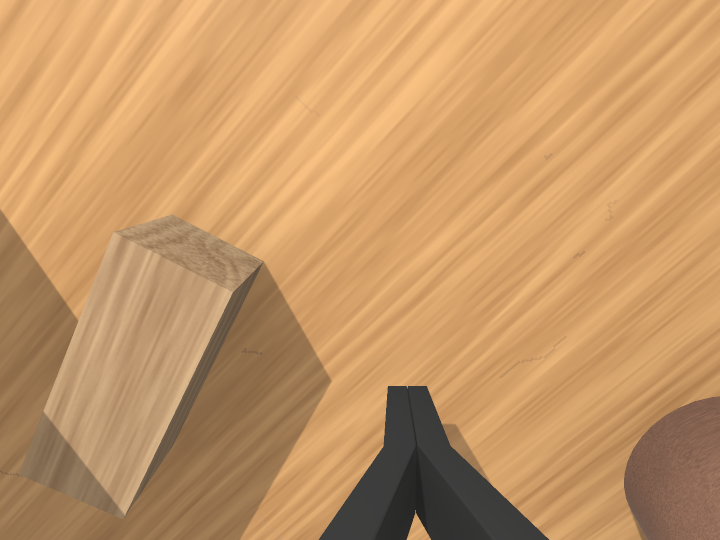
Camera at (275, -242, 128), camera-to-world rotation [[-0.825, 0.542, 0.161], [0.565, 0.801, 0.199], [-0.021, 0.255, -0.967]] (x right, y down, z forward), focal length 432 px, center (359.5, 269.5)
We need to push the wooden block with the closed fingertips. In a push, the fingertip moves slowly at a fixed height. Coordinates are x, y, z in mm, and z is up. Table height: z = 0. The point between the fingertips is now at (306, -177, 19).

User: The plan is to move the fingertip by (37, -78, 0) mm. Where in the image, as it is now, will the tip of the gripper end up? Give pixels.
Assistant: (129, 267)

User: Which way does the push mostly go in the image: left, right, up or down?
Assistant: left

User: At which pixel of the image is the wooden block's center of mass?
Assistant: (148, 361)

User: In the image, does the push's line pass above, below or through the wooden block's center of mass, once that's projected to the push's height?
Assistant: Above it

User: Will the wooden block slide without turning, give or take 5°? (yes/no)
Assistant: no

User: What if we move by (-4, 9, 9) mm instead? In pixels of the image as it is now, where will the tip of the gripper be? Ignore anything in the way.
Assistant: (441, 451)

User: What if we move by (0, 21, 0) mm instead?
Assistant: (446, 468)

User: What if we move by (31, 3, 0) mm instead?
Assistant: (324, 473)
